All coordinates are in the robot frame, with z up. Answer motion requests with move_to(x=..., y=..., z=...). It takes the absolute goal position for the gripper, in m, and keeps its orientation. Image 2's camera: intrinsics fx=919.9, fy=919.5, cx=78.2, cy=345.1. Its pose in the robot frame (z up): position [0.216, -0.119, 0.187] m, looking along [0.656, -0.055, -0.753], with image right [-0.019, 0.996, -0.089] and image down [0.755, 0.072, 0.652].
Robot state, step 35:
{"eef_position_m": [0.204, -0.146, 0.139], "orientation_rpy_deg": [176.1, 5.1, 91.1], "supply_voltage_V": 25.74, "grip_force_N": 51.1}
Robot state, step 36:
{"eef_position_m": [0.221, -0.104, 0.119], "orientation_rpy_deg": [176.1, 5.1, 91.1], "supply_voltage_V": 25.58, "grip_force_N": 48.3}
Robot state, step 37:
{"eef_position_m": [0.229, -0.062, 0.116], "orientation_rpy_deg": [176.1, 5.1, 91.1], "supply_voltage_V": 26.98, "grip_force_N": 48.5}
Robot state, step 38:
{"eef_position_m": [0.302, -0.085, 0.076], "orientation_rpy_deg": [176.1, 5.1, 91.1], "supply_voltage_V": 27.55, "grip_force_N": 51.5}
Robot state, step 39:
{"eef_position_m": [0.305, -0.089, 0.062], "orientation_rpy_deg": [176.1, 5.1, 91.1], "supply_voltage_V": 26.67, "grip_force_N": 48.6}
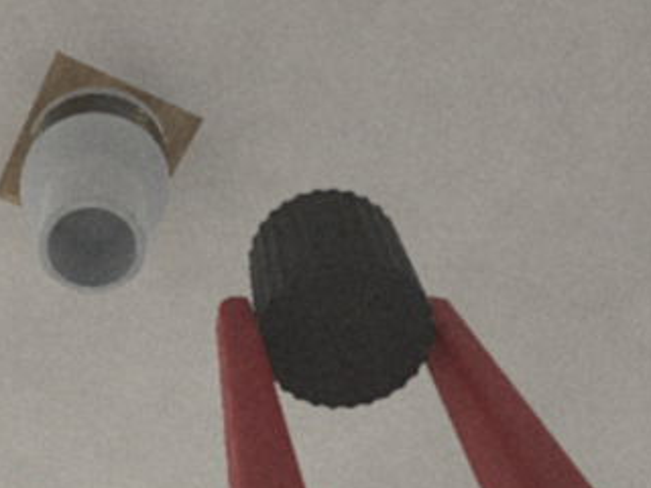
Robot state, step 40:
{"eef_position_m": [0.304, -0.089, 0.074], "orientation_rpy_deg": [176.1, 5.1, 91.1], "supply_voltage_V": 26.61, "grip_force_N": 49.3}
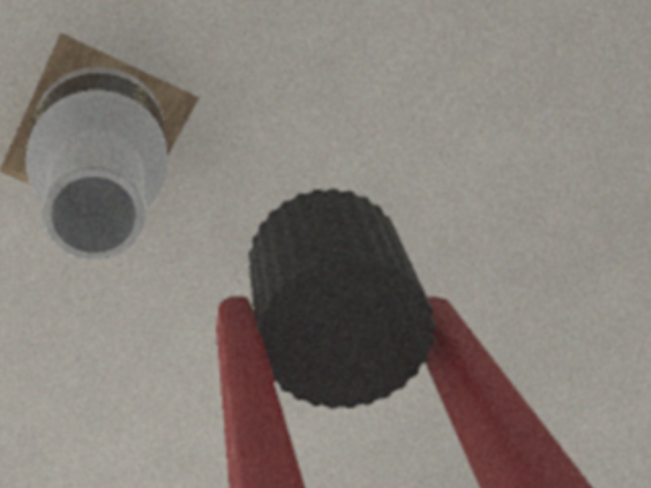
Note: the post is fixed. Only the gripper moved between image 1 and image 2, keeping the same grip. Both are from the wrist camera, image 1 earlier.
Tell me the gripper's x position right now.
0.304

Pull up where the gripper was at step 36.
[0.221, -0.104, 0.119]

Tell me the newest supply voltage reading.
26.61 V
